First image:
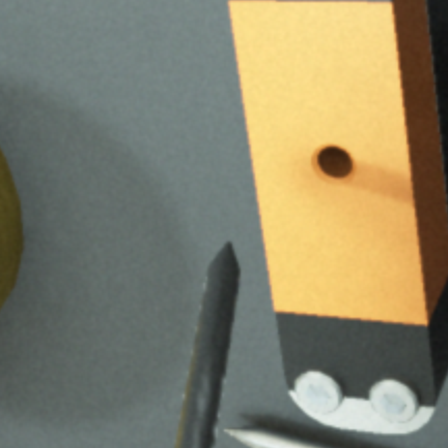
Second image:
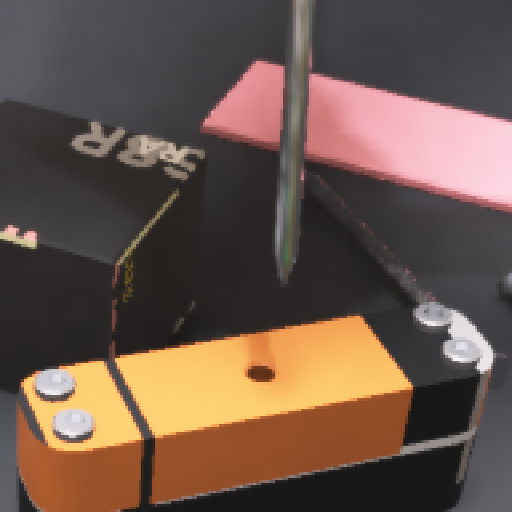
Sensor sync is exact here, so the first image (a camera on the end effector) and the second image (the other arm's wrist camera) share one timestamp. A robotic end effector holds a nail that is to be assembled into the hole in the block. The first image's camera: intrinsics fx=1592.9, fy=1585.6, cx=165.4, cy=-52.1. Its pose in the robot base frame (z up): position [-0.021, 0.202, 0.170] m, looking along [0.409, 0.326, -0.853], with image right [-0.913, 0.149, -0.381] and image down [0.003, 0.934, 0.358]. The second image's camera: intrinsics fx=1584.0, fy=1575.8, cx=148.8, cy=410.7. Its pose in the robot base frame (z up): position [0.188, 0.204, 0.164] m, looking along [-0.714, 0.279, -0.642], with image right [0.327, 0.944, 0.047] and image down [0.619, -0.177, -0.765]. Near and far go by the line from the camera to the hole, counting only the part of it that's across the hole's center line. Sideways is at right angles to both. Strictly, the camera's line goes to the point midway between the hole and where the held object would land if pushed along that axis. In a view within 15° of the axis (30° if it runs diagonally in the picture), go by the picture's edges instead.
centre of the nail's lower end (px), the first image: (228, 243)
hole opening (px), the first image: (333, 164)
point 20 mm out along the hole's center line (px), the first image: (272, 263)
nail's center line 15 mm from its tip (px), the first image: (212, 339)
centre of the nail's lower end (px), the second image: (283, 285)
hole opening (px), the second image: (260, 371)
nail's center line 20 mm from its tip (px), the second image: (293, 135)
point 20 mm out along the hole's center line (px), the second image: (274, 252)
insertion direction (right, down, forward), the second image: [-0.05, 0.77, 0.64]
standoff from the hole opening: 18 mm
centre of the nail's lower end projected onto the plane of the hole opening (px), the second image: (269, 394)
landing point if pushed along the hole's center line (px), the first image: (287, 155)
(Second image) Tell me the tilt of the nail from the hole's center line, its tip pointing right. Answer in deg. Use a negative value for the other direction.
+3
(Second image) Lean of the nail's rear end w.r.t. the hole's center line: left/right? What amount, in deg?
left, 3°
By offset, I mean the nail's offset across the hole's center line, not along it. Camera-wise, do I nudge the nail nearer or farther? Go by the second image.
farther
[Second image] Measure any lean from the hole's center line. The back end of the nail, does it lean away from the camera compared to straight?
Yes
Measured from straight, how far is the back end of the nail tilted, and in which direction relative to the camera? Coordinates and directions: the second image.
15°, away from the camera
